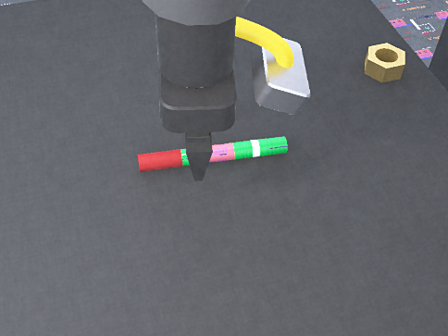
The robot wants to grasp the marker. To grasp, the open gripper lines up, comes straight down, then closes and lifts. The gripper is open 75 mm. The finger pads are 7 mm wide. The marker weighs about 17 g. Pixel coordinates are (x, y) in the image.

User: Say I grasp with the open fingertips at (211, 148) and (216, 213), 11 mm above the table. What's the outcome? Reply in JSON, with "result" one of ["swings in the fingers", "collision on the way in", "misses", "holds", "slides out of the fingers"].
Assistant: {"result": "collision on the way in"}
